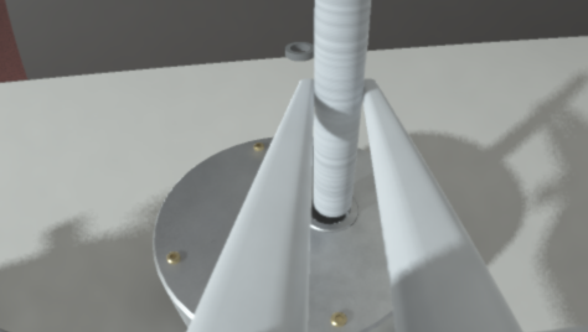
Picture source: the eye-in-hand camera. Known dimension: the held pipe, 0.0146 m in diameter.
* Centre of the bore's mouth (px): (329, 208)
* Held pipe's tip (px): (332, 201)
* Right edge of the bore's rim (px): (348, 209)
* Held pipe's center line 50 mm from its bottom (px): (338, 100)
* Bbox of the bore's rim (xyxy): [310, 194, 348, 222]
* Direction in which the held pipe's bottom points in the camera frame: [-0.02, 0.84, 0.55]
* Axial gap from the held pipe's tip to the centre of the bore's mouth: 4.5 mm
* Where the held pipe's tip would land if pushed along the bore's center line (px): (332, 209)
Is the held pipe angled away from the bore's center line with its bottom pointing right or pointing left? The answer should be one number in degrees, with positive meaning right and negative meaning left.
0
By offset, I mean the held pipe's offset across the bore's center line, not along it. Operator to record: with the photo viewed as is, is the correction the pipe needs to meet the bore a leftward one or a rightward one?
Leftward
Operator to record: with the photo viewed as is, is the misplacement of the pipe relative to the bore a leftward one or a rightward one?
Rightward
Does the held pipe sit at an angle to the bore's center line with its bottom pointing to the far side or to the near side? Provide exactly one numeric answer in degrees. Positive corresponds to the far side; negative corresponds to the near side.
+5
